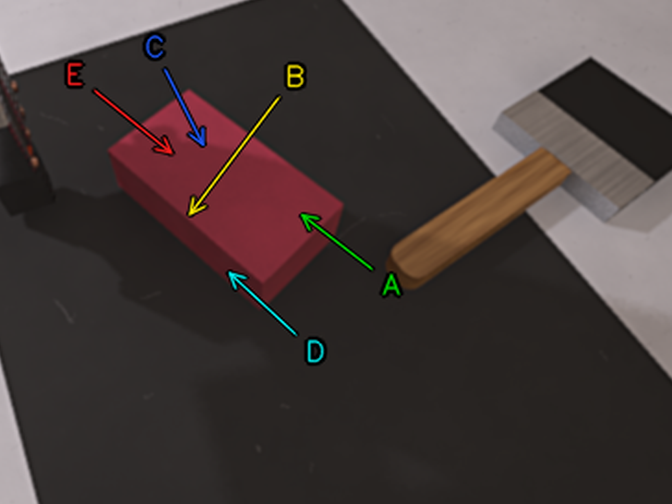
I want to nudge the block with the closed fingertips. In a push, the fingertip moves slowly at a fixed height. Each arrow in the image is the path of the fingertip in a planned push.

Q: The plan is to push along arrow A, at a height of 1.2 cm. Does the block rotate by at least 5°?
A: Yes.
